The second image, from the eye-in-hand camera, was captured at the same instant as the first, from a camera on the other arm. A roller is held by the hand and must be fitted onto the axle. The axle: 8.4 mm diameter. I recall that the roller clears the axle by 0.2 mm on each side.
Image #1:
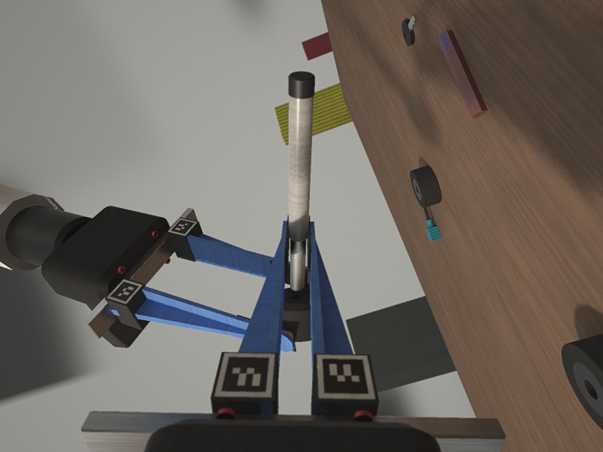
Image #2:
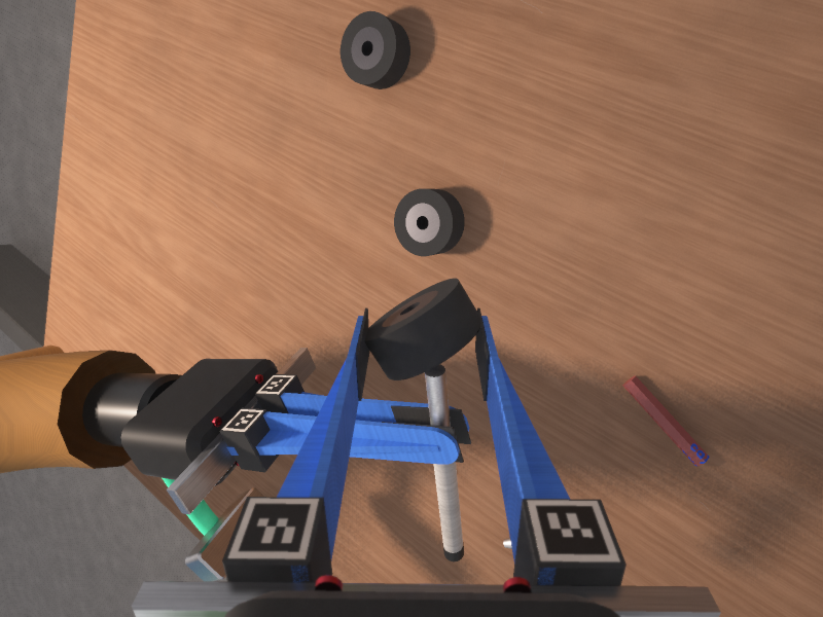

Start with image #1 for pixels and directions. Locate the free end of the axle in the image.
[297, 285]
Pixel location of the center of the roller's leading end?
[297, 297]
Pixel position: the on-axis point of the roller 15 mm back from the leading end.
[299, 321]
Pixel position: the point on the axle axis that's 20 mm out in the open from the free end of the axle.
[296, 308]
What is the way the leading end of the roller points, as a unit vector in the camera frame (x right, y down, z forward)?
[-0.06, -0.99, -0.14]
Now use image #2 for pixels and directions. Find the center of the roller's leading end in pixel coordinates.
[434, 348]
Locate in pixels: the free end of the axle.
[434, 370]
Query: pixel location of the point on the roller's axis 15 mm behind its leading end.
[414, 315]
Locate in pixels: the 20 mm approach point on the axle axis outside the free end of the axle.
[430, 328]
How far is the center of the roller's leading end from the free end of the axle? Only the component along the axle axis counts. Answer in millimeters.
10.6 mm
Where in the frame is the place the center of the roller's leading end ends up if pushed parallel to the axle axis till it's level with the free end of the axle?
[437, 370]
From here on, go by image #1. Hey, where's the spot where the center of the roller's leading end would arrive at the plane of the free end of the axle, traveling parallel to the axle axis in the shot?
[298, 284]
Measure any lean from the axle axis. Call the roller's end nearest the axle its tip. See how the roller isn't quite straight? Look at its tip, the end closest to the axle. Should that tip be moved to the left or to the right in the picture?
Right
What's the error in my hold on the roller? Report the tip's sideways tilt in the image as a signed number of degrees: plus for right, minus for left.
-5°
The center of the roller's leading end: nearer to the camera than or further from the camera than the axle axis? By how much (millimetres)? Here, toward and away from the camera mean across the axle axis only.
Further, 0.8 mm
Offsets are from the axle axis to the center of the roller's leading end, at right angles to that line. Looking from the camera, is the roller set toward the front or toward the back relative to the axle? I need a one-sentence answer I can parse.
It is set toward the back.
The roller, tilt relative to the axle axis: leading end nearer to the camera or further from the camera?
Further
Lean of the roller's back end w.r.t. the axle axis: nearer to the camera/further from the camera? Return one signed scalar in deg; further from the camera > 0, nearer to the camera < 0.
-30
